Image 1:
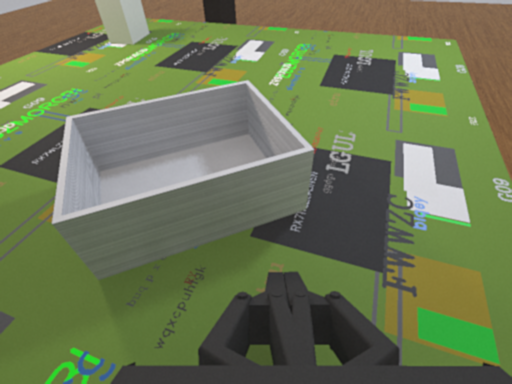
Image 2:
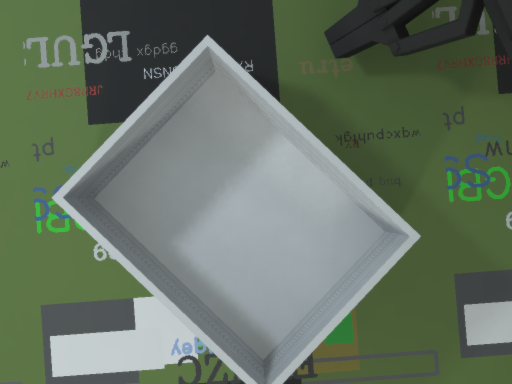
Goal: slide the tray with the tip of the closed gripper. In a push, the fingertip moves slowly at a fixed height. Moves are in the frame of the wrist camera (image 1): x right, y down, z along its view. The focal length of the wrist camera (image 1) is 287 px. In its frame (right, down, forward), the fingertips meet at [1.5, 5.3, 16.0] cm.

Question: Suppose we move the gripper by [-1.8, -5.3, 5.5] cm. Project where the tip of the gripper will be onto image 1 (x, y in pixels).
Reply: [252, 192]

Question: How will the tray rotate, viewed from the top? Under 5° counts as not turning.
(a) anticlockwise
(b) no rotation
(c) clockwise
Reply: a

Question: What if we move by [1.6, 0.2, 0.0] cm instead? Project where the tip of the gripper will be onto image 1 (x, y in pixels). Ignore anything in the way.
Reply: [312, 291]
